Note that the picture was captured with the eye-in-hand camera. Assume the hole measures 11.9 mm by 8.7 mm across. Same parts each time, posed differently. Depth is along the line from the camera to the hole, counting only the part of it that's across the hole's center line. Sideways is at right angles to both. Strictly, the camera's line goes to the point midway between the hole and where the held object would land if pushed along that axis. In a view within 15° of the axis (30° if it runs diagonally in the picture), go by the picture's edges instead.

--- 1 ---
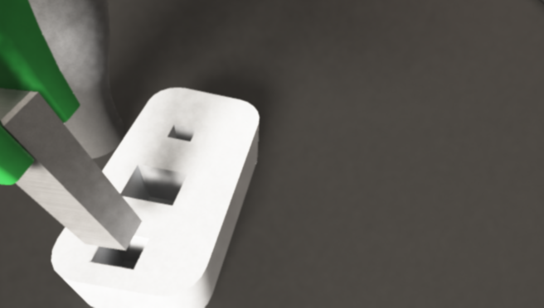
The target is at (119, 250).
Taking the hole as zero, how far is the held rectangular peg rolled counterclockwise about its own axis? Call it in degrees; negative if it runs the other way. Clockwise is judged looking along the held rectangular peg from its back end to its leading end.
-2
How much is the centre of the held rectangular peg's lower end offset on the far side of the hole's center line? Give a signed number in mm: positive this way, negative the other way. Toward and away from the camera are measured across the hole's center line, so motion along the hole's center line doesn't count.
-1.1
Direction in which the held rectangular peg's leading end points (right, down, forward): [0.00, 0.69, 0.72]
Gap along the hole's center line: 11.5 mm

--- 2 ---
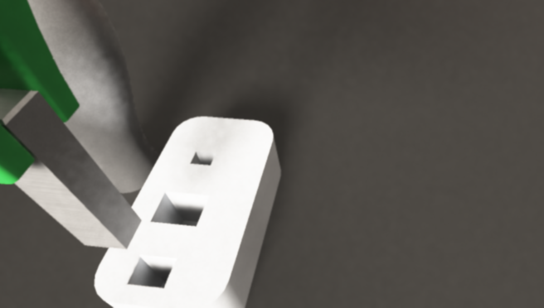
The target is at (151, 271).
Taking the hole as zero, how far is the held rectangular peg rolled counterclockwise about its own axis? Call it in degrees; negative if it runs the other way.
0
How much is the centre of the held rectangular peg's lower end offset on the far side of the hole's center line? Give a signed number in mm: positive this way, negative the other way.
0.0
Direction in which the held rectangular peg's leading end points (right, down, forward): [0.00, 0.69, 0.72]
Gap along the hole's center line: 25.9 mm

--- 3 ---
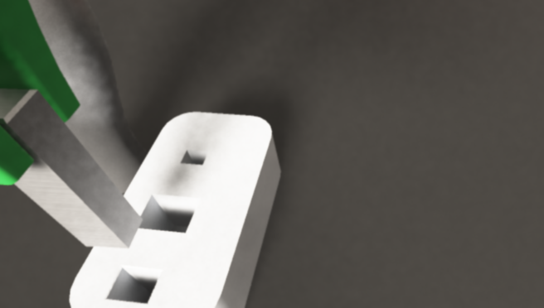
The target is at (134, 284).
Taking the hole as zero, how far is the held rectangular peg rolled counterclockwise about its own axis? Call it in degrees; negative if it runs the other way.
+2
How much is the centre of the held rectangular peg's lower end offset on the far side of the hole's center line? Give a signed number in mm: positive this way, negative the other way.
+5.9
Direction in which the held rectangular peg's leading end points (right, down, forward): [0.01, 0.69, 0.72]
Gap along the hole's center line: 14.7 mm

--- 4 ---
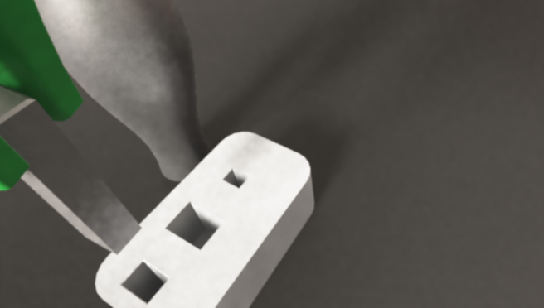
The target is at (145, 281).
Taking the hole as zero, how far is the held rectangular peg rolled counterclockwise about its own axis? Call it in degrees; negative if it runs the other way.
+3
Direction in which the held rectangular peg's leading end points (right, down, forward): [0.00, 0.69, 0.72]
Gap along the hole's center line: 29.9 mm

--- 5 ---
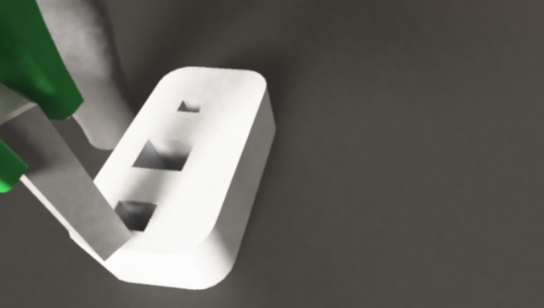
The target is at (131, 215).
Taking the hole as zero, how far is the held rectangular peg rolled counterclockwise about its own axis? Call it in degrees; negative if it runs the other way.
-25
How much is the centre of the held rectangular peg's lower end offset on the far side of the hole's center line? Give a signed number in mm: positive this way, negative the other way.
-4.8
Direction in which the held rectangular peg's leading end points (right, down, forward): [-0.04, 0.71, 0.70]
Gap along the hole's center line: 4.4 mm

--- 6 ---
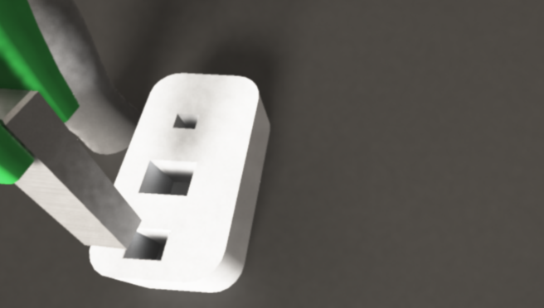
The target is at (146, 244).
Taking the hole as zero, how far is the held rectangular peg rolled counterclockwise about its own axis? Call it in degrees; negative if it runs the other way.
-2
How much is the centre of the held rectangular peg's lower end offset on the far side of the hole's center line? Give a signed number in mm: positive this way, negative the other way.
-1.6
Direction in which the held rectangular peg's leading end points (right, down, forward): [0.00, 0.69, 0.72]
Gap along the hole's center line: 20.0 mm

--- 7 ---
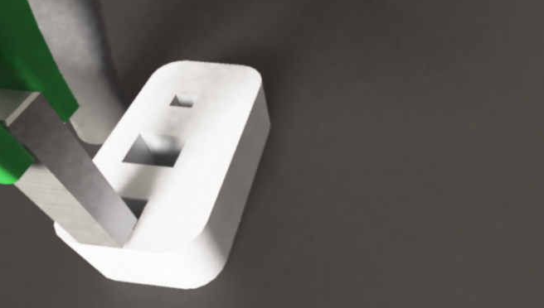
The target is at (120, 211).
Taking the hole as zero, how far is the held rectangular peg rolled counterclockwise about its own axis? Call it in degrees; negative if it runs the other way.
0
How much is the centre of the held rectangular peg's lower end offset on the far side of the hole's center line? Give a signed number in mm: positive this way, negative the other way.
-4.4
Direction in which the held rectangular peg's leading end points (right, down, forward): [-0.03, 0.68, 0.73]
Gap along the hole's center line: 0.7 mm
